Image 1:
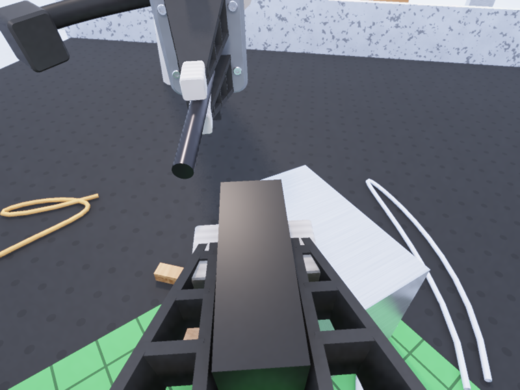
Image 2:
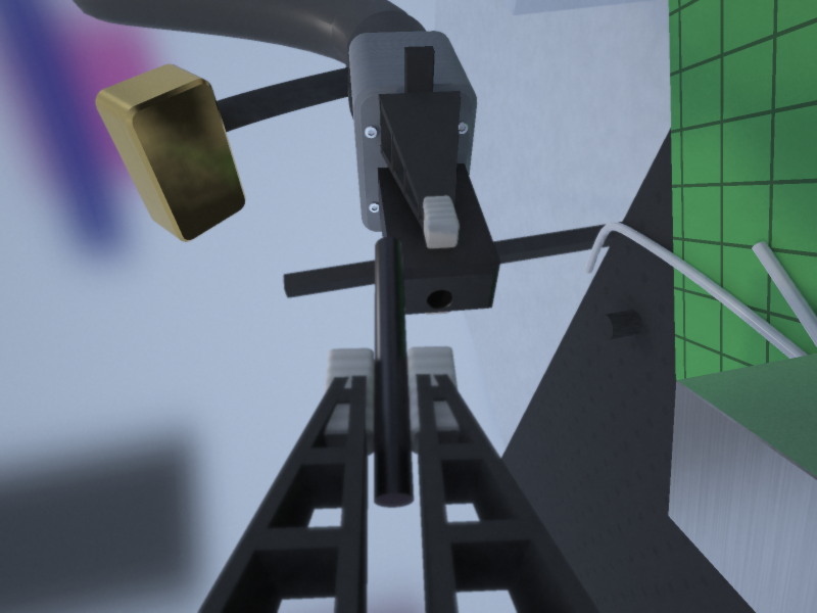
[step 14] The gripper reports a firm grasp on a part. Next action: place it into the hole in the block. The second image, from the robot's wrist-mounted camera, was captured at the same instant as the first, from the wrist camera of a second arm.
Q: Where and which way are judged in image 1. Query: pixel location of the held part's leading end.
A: [182, 171]

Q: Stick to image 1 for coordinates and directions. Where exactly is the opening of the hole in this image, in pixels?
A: [257, 206]

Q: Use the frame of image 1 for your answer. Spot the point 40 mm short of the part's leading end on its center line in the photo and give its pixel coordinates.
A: [199, 104]

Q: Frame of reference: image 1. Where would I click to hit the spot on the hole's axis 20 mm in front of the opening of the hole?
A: [255, 170]

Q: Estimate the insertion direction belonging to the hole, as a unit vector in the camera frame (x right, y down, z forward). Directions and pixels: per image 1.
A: [0.06, 0.70, -0.72]

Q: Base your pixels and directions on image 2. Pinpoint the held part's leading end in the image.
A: [388, 246]

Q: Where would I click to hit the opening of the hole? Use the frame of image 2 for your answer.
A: [440, 299]

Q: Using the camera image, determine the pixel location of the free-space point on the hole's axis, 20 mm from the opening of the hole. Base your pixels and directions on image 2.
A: [451, 350]

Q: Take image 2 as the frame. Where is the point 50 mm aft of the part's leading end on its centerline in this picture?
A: [392, 416]

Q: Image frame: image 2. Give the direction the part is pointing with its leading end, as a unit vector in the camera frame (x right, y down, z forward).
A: [-0.04, -0.76, 0.64]

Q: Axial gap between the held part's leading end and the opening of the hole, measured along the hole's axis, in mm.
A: 3 mm

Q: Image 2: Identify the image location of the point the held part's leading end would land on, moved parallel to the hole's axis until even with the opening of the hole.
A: [387, 240]

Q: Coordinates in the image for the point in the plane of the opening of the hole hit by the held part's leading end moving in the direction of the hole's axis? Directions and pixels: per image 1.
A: [181, 177]

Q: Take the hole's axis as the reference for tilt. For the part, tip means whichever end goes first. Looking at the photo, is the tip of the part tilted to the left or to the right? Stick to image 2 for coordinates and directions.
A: To the right.

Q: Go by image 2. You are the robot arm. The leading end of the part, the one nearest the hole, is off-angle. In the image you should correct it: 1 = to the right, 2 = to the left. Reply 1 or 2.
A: 2

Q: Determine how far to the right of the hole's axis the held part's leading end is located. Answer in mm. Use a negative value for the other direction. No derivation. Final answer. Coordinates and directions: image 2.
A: -12

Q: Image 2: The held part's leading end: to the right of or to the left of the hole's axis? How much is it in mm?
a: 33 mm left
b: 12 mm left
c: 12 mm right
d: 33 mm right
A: b

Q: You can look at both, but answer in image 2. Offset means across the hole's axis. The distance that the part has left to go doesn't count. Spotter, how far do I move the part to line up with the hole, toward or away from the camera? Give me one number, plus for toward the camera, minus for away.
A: -27 mm

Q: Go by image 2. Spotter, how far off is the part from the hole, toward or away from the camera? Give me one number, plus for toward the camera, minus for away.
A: +27 mm

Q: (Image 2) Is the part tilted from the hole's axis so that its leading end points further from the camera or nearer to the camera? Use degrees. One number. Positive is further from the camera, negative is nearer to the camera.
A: -3

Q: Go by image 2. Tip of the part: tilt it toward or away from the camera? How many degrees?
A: Away, 3°

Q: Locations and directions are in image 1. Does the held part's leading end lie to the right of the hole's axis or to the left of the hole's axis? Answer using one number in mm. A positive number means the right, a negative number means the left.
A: -26

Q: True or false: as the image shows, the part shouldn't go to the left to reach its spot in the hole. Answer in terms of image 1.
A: True
